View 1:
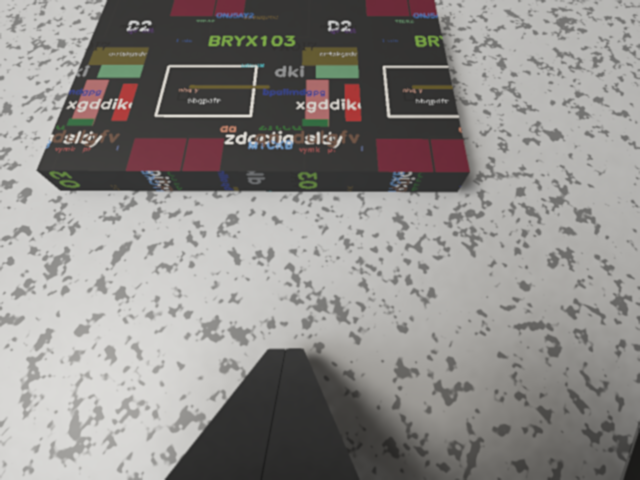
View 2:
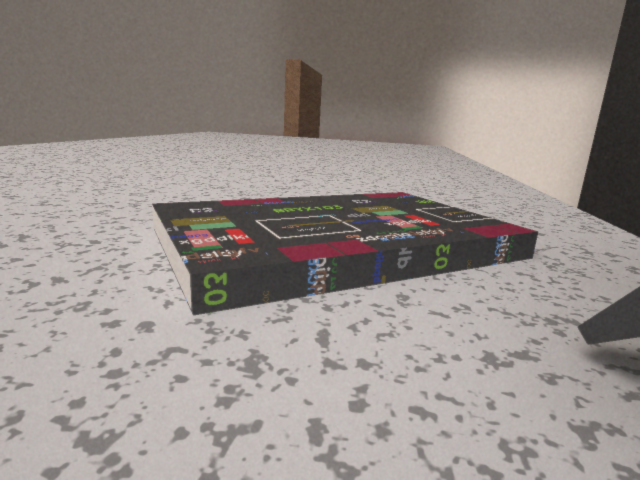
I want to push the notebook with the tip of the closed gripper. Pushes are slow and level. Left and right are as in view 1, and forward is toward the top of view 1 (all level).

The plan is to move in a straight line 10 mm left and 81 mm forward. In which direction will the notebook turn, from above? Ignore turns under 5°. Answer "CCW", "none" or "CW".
none
